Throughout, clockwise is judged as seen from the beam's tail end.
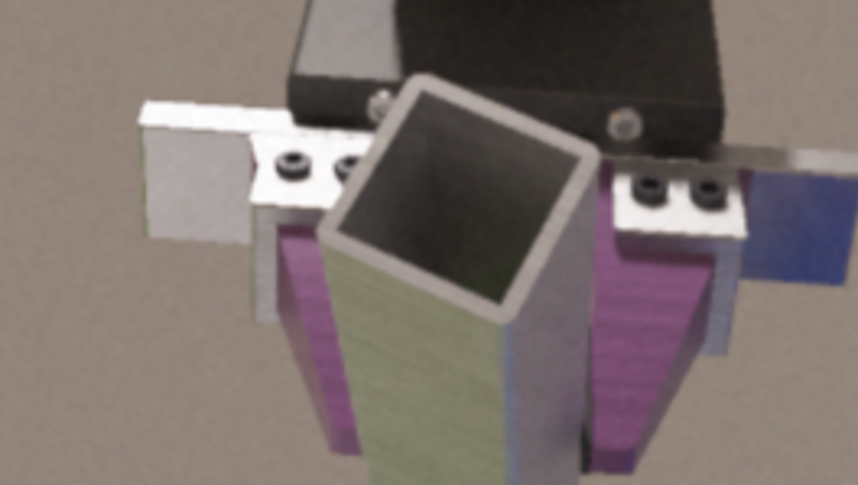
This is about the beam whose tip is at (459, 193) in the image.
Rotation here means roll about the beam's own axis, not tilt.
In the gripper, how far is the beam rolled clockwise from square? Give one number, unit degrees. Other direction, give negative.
-23
